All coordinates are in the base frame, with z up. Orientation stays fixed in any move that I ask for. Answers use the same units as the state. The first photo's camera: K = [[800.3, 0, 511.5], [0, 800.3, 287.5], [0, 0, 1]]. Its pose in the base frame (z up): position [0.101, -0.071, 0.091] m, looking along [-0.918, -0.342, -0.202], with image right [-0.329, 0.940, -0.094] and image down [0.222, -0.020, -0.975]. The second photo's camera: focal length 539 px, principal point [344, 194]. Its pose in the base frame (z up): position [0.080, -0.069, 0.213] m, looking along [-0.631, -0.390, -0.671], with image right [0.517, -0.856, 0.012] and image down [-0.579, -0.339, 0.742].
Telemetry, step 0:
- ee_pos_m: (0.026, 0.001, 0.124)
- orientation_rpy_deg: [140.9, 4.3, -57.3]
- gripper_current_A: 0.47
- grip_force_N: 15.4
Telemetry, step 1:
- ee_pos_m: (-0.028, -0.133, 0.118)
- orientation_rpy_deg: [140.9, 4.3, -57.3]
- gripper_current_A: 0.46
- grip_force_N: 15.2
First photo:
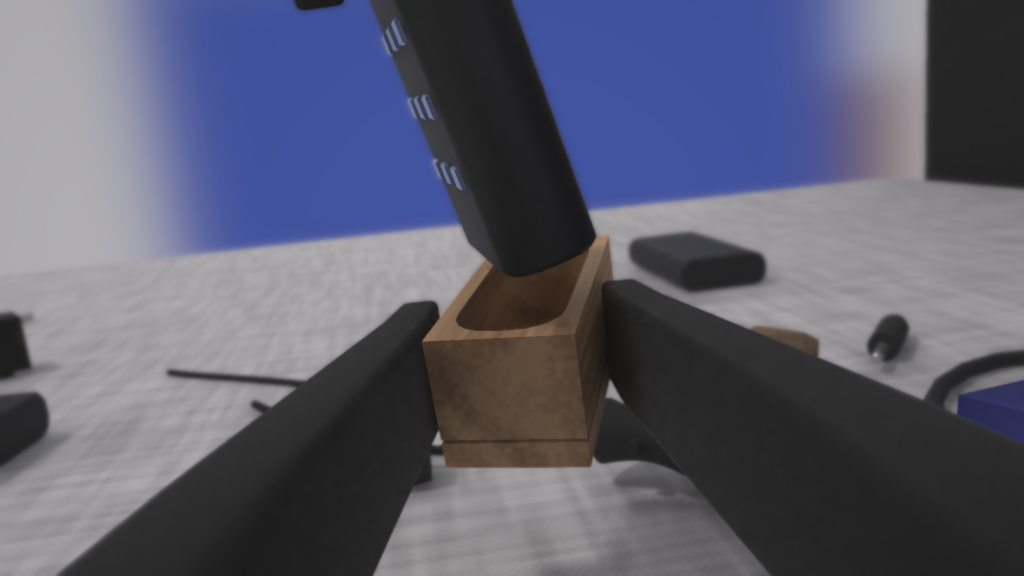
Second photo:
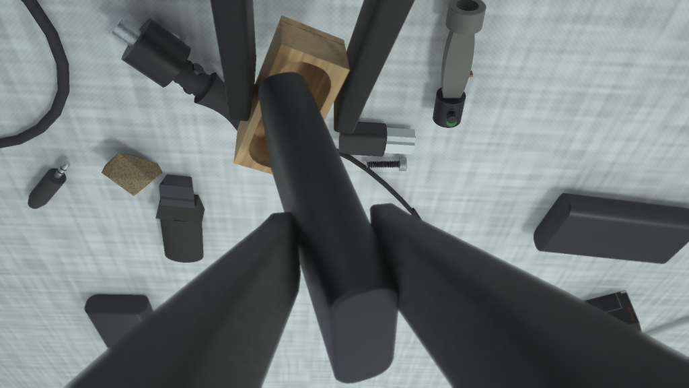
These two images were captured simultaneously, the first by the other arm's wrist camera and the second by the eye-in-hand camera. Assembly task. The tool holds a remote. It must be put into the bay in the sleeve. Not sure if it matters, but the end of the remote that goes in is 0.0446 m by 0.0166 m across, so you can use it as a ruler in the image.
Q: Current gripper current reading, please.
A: 0.46 A

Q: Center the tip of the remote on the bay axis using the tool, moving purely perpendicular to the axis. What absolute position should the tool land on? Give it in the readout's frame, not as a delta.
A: (-0.030, -0.135, 0.118)

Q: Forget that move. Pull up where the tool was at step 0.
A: (0.026, 0.001, 0.124)
